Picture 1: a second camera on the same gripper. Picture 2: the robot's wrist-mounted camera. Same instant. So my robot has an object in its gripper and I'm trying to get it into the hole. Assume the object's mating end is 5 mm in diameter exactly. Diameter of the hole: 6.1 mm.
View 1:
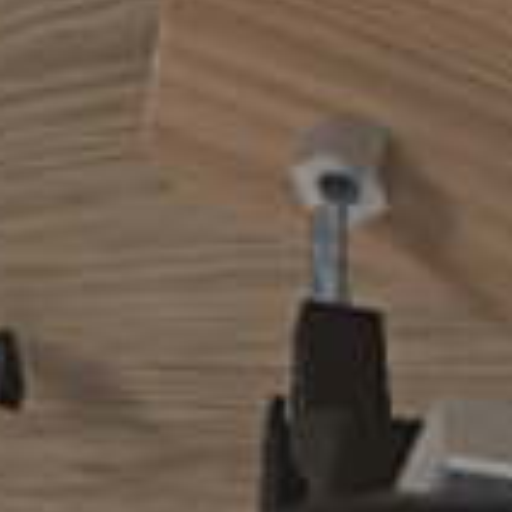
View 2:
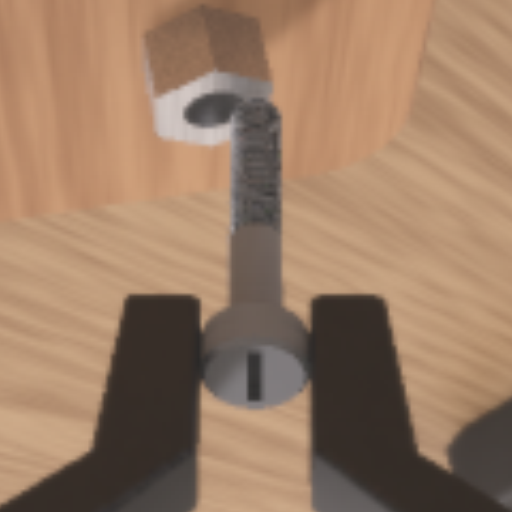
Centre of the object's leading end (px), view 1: (328, 215)
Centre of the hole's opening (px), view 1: (338, 189)
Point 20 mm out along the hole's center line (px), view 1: (287, 310)
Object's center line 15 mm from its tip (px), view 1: (328, 299)
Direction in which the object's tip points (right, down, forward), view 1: [0.01, -0.78, 0.63]
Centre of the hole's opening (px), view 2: (214, 109)
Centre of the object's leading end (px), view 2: (256, 116)
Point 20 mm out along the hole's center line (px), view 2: (253, 289)
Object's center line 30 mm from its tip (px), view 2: (255, 348)
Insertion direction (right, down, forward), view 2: [-0.19, -0.90, 0.39]
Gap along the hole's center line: 1.4 mm
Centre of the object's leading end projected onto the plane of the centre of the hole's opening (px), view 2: (253, 104)
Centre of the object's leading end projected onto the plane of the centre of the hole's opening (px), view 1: (332, 207)
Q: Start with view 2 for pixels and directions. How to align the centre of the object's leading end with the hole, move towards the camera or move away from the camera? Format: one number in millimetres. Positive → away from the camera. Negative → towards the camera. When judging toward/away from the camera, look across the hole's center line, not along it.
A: -0.6
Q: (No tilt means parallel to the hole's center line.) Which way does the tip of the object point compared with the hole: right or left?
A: Right
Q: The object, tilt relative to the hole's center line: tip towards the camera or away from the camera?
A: Away
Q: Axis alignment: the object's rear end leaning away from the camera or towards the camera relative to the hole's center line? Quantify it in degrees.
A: Towards, 17°
